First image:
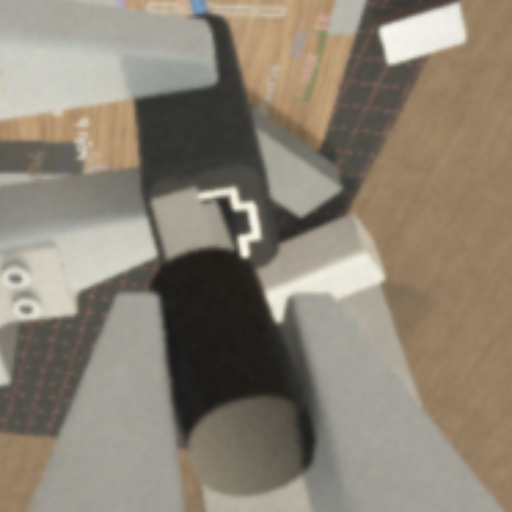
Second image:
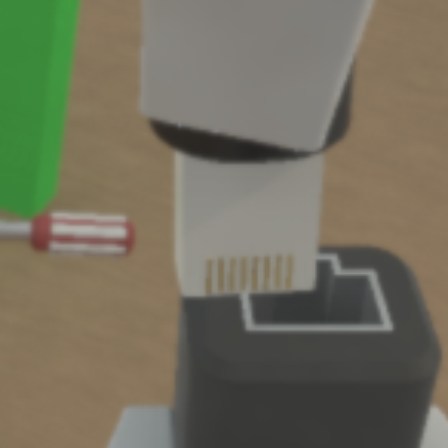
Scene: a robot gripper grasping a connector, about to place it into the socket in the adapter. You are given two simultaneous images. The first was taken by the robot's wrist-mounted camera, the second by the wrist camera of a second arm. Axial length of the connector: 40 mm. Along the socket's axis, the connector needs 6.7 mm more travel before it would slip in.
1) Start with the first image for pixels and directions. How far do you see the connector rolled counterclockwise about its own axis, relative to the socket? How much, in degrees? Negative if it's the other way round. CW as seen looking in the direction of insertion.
3
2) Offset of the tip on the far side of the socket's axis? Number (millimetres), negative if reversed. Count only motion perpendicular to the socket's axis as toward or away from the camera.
-7.5
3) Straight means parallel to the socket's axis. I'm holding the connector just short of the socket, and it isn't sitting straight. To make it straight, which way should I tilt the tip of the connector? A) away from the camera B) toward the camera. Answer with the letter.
B
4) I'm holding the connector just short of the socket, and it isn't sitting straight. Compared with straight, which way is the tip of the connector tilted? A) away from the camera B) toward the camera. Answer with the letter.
A
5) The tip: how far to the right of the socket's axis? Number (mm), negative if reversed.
-4.4
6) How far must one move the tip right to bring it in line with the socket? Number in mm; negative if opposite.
4.4
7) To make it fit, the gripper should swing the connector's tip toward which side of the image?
Right
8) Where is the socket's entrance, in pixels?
[213, 227]
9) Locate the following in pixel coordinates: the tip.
[182, 223]
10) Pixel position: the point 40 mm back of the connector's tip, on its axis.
[252, 448]
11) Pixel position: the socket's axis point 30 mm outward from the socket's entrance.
[239, 384]
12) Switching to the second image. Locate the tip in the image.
[242, 273]
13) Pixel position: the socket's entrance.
[312, 299]
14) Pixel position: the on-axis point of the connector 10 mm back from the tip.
[245, 176]
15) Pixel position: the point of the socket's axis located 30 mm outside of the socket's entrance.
[353, 21]
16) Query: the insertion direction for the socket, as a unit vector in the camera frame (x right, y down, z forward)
[0.00, 0.82, 0.57]
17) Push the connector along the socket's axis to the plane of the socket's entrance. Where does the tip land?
[236, 329]
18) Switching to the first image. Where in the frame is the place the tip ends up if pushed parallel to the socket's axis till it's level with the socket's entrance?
[178, 193]
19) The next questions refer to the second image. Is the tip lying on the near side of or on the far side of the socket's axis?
near side
